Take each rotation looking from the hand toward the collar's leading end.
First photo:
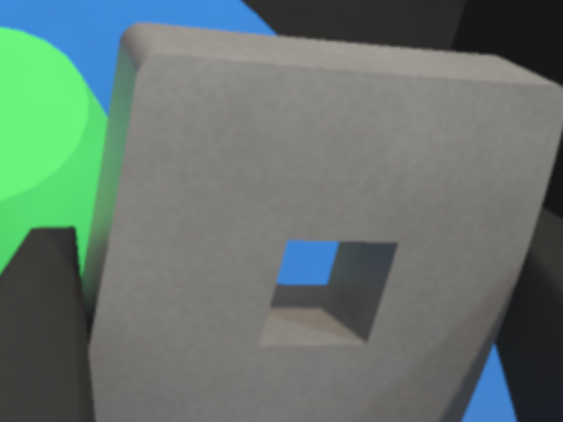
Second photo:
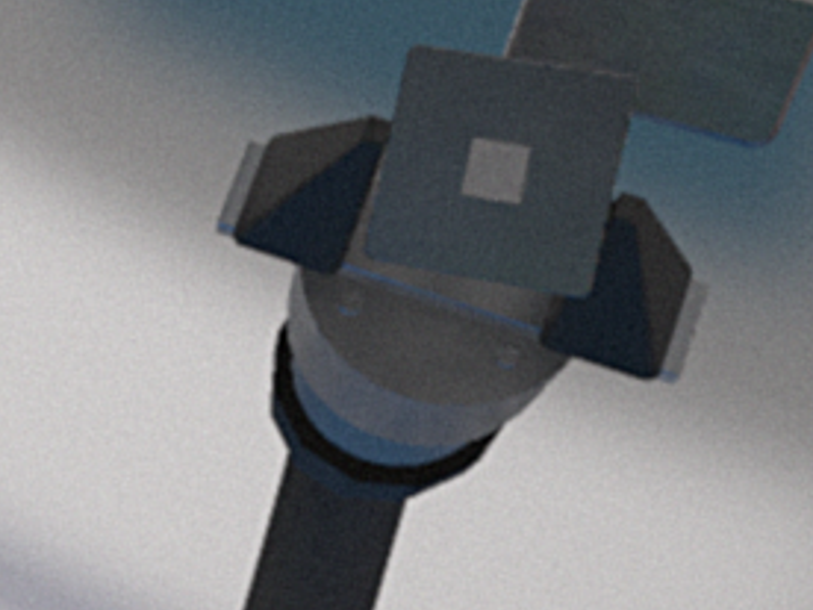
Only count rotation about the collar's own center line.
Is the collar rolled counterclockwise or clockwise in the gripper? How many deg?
Clockwise, 8 degrees
